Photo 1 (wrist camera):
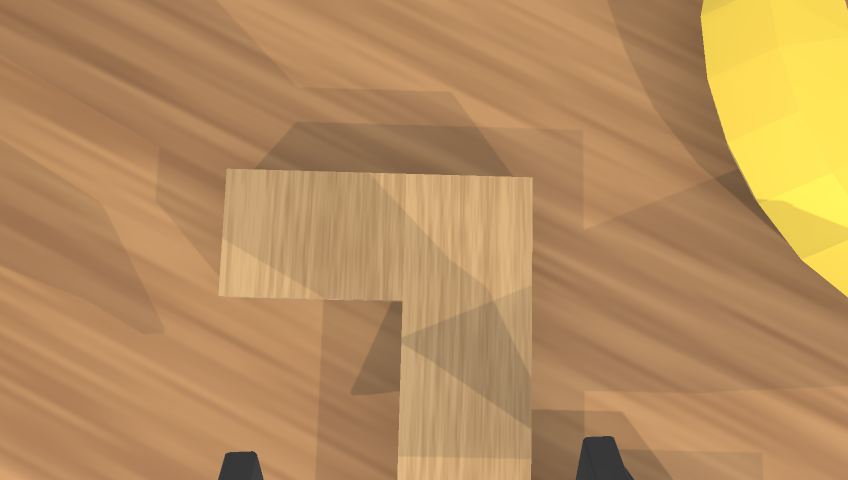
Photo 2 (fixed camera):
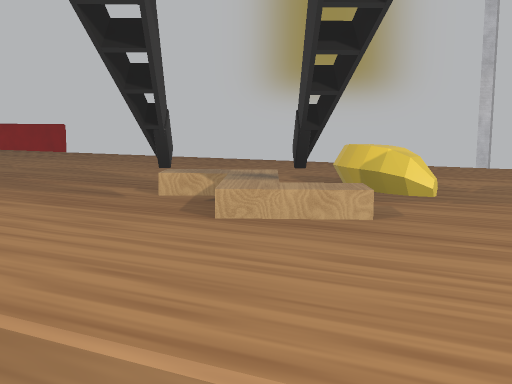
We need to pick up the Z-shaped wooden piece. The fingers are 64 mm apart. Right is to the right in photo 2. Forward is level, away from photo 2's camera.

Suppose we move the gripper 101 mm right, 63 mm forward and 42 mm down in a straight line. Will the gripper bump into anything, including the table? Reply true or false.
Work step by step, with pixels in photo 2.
Path of the gripper's tip: [232, 158] to [391, 216]
Height above the table: 25 mm to -17 mm
After 34 mm, a finger hits the Z-shaped wooden piece at [225, 178].
Answer: true
